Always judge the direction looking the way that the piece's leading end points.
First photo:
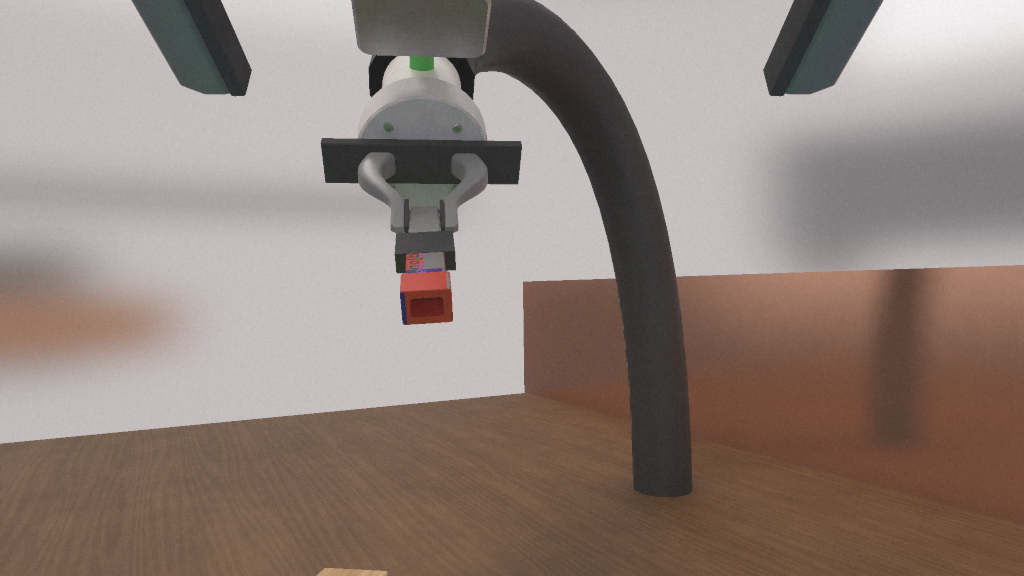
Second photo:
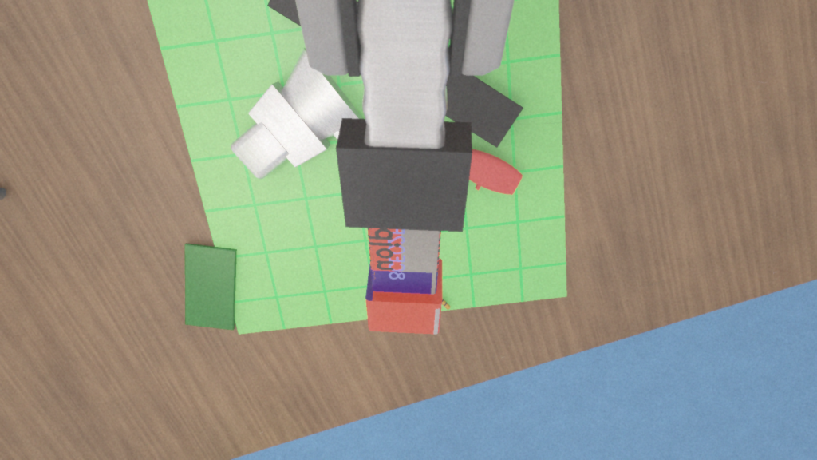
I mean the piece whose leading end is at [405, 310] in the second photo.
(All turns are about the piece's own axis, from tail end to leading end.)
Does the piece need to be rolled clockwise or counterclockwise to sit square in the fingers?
Counterclockwise
